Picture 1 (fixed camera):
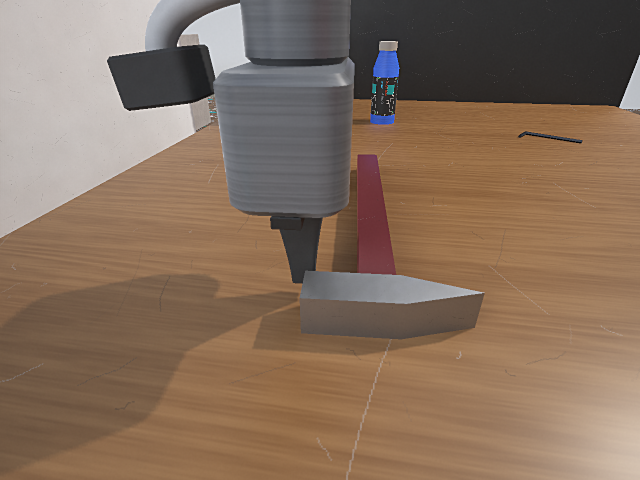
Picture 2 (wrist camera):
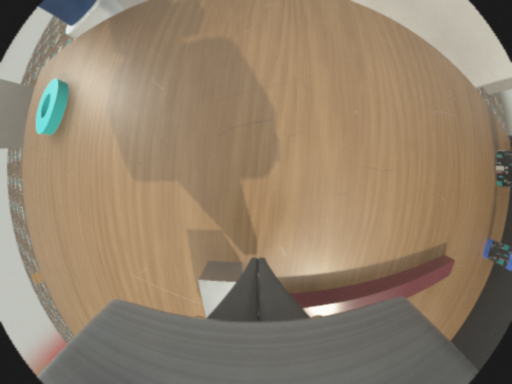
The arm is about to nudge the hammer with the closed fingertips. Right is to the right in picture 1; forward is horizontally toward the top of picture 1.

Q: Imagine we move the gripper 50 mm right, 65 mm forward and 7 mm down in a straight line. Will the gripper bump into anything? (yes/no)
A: yes
